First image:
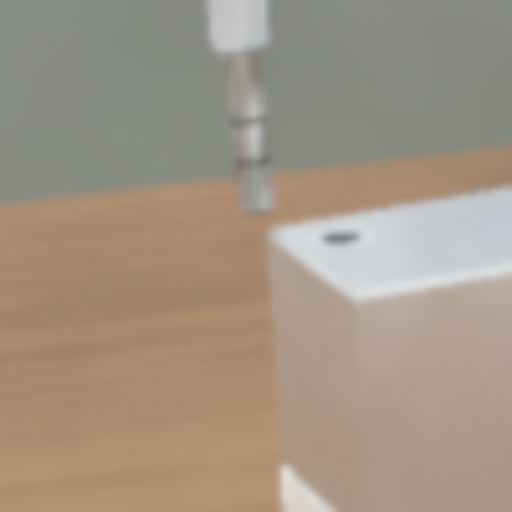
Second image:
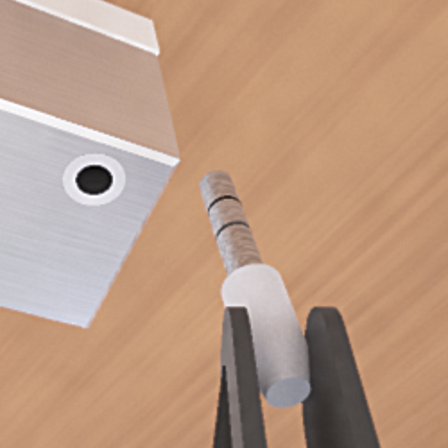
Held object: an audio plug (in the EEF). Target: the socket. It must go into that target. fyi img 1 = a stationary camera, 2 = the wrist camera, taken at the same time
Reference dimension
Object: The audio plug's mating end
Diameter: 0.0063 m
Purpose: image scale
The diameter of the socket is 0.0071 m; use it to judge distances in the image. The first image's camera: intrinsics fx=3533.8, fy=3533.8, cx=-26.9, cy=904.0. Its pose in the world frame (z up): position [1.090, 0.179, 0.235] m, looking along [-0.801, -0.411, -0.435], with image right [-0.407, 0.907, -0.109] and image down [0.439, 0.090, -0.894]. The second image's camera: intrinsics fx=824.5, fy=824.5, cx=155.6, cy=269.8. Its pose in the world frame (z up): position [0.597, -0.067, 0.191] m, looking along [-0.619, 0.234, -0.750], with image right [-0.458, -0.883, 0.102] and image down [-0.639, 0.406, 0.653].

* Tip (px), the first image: (257, 212)
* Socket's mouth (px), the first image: (340, 237)
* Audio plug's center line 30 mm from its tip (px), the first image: (240, 44)
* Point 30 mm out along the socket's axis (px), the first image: (329, 66)
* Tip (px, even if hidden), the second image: (214, 181)
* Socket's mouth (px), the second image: (94, 180)
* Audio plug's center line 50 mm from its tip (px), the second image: (283, 380)
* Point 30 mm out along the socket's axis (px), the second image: (103, 287)
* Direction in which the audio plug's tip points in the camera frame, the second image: [-0.15, -0.65, 0.74]
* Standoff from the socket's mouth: 1.0 mm
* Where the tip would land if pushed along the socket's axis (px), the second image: (214, 178)
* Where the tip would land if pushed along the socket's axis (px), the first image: (257, 217)

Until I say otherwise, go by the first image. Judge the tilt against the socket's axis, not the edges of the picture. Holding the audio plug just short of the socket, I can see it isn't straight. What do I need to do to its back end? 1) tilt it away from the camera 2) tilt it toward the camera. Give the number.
2

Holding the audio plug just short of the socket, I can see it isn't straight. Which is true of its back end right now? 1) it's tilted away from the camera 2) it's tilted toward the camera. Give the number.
1

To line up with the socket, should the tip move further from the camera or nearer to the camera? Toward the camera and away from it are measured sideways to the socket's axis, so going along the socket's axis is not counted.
Nearer

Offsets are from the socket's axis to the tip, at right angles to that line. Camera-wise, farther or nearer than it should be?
Farther

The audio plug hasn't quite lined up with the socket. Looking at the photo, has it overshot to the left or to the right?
It has overshot to the left.

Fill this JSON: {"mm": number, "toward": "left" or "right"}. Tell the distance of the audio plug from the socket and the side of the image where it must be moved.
{"mm": 14.3, "toward": "right"}

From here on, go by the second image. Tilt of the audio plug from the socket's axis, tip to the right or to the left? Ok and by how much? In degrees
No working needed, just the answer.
Left, 2°

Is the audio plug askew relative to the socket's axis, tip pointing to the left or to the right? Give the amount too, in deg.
Left, 2°
